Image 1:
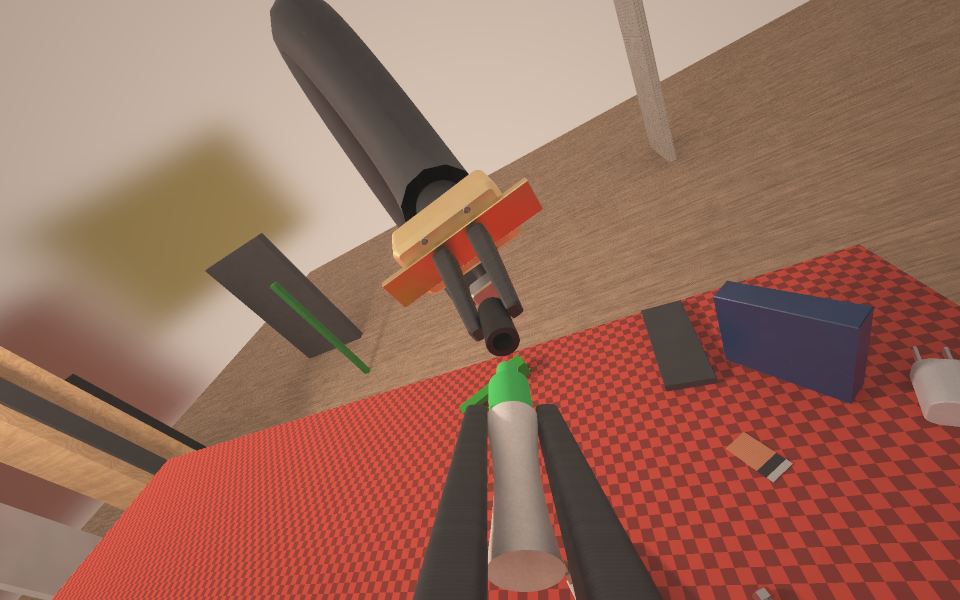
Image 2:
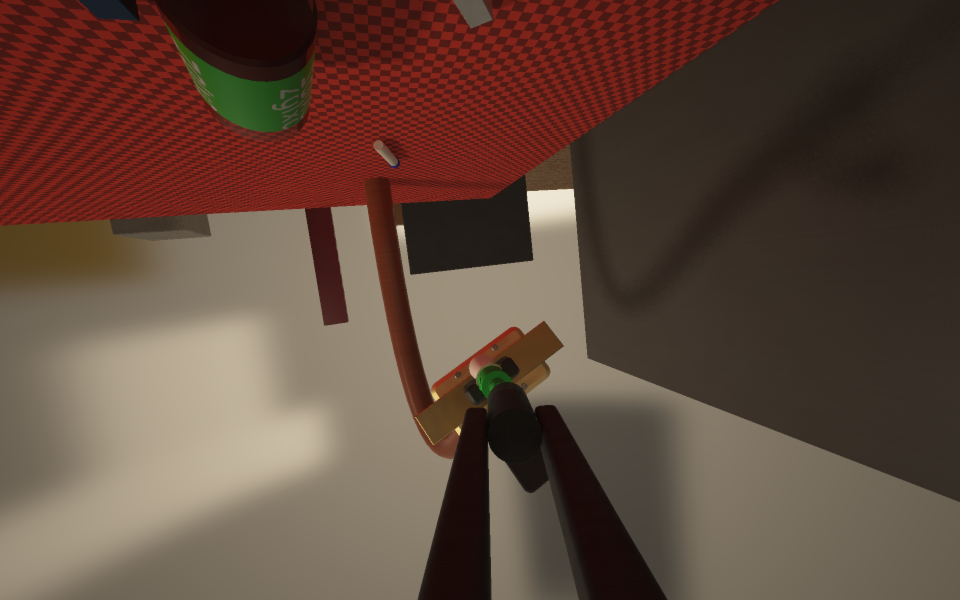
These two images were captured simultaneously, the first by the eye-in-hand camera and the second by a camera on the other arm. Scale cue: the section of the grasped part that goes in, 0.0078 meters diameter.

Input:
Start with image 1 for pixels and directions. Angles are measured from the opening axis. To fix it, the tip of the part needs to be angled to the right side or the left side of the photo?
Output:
It needs to be angled to the left side.

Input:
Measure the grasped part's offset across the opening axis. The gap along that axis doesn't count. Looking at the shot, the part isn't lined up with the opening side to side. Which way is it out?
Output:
Left

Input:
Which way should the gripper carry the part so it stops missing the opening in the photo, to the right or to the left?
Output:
It should carry it to the right.

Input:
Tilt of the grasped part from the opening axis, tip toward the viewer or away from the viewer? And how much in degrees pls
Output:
toward, 1.2 degrees

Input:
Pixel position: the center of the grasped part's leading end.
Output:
[507, 368]

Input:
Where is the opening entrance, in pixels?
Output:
[502, 342]

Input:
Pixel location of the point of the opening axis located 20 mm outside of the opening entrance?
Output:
[512, 370]

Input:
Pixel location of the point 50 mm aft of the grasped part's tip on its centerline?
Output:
[519, 505]

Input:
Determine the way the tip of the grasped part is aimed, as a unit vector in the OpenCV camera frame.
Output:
[0.02, -0.45, 0.89]

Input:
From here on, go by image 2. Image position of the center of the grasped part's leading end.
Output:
[501, 391]

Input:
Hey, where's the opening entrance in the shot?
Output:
[507, 401]

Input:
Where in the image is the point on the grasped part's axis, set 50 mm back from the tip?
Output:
[485, 371]

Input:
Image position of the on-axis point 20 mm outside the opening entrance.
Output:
[504, 388]

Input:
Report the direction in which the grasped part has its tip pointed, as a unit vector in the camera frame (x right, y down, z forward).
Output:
[0.12, -0.04, -0.99]

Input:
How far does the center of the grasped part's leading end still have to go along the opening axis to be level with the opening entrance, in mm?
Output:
18.9 mm

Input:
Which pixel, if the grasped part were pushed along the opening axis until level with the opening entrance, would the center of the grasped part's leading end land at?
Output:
[503, 404]

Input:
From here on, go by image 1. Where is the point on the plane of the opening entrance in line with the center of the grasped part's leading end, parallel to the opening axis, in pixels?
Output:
[498, 342]
